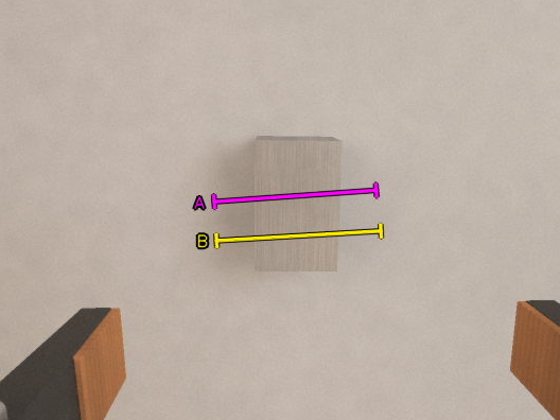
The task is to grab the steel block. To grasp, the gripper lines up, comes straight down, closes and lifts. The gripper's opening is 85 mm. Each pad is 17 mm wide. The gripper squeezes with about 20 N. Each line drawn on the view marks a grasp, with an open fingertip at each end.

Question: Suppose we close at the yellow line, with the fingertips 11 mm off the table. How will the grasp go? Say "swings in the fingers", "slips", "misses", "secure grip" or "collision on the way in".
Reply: secure grip
